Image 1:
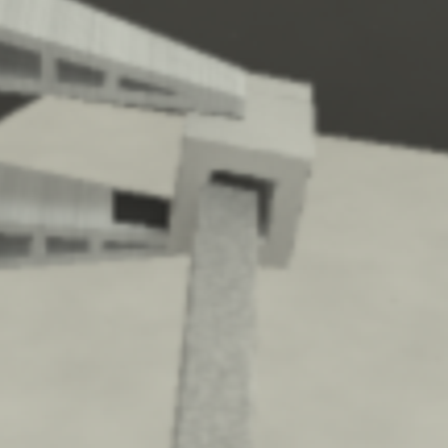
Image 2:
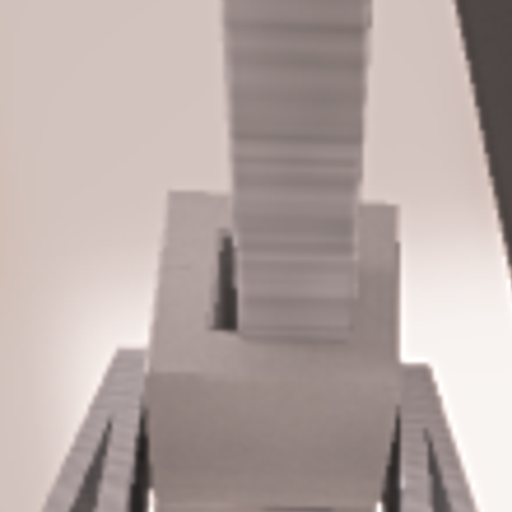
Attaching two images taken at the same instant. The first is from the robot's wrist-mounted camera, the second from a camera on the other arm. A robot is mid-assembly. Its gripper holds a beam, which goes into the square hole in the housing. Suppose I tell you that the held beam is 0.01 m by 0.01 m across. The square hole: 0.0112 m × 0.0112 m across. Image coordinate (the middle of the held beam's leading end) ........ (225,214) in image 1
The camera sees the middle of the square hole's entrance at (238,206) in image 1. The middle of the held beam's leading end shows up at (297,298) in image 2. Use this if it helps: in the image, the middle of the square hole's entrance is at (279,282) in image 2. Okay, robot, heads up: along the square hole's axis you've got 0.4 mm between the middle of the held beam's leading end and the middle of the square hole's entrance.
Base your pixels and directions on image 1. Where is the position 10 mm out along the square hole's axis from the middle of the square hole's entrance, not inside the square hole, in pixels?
(237,236)
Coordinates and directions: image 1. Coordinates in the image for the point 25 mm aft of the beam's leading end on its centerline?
(220,286)
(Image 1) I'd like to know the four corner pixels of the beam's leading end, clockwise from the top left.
(200,181), (258,192), (248,245), (192,235)
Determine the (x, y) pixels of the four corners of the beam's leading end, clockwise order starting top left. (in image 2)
(244,254), (353,257), (352,343), (238,340)
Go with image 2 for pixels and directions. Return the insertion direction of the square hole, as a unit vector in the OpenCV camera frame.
[-0.09, 0.60, 0.79]
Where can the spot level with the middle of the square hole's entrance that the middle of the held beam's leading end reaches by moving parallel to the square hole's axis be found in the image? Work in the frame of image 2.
(297,300)
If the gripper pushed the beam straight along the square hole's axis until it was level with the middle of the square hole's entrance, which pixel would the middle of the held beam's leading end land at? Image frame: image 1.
(225,212)
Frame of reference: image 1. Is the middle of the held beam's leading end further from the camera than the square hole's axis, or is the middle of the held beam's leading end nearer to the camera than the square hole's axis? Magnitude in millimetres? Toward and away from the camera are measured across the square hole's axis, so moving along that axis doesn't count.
further, 1.4 mm
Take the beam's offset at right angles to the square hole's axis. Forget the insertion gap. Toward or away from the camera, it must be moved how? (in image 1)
Toward the camera
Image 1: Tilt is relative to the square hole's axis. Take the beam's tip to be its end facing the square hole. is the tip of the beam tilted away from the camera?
yes
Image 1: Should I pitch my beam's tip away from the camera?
No.
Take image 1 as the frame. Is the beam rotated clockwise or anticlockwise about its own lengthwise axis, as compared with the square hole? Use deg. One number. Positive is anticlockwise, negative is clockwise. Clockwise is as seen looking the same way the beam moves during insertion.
0
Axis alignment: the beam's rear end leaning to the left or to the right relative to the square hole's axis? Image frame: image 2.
left
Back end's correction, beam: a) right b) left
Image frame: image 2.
a
